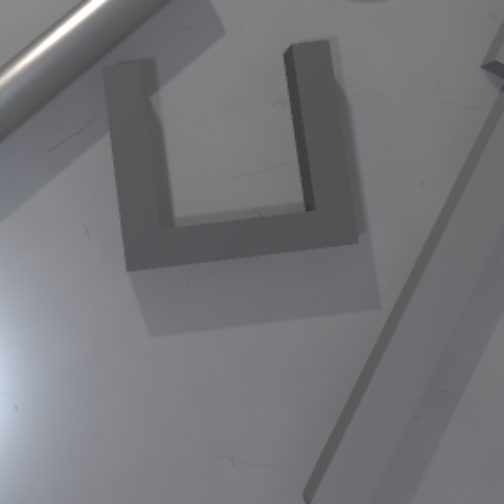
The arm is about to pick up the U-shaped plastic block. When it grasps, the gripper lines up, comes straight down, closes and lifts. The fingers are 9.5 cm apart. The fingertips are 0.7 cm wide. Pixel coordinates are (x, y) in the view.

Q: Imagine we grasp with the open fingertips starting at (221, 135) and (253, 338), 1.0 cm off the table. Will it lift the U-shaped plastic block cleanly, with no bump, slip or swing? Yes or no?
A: Yes
